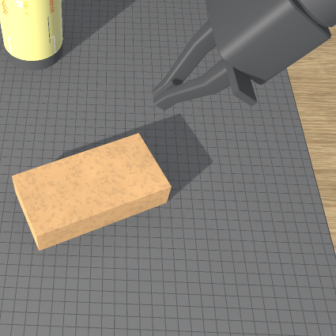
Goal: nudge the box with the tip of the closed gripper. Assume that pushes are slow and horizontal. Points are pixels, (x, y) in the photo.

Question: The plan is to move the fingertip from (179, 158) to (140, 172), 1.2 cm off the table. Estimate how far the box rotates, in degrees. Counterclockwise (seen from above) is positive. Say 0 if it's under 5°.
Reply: 0

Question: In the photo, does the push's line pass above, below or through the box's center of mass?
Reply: Through it

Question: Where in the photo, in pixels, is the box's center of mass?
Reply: (90, 189)
